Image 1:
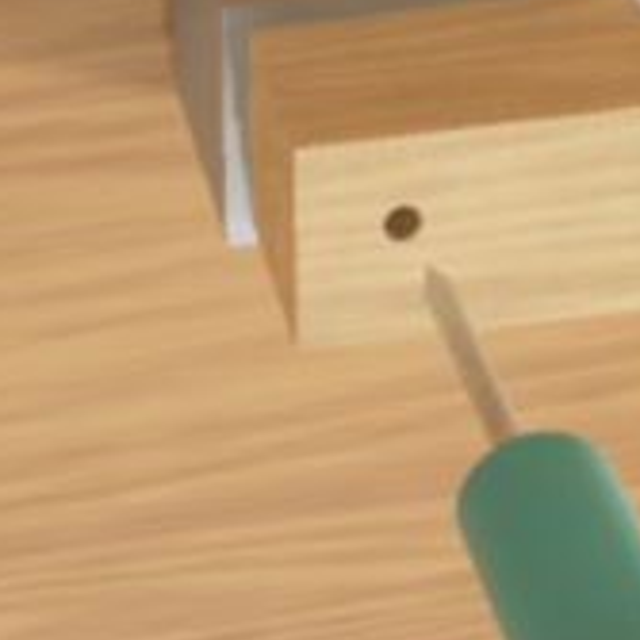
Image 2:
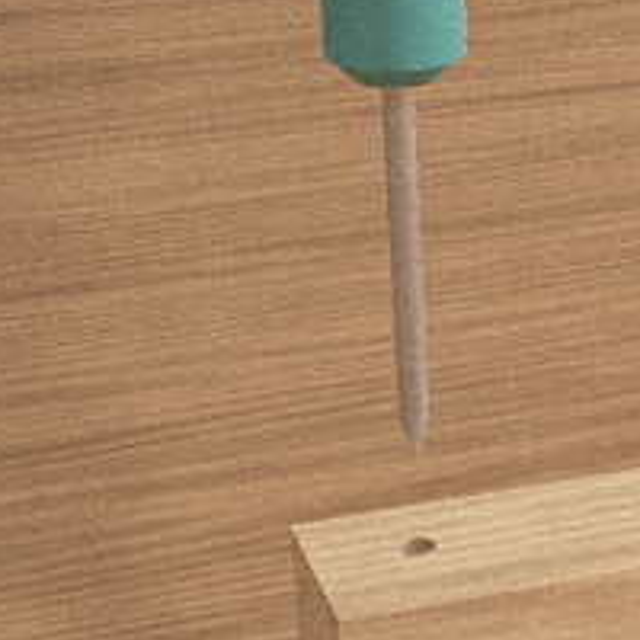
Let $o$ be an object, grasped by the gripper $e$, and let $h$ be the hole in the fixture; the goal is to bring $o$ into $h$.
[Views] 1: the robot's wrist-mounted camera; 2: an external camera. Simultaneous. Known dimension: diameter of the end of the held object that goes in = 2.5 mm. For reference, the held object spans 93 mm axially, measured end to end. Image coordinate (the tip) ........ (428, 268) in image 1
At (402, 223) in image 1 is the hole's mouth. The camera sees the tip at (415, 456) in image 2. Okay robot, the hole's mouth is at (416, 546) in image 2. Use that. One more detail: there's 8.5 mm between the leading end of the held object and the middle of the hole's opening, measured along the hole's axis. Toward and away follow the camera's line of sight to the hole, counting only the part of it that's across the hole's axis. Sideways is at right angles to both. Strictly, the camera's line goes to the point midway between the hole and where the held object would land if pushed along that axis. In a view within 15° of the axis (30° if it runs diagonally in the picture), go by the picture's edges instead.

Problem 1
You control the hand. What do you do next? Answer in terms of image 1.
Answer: It's lined up and straight, so slide it straight in.
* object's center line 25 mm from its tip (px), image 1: (499, 423)
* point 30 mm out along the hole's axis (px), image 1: (483, 400)
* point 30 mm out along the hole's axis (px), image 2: (399, 220)
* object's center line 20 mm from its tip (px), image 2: (404, 236)
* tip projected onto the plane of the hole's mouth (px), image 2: (420, 545)
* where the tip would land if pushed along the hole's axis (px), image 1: (407, 222)
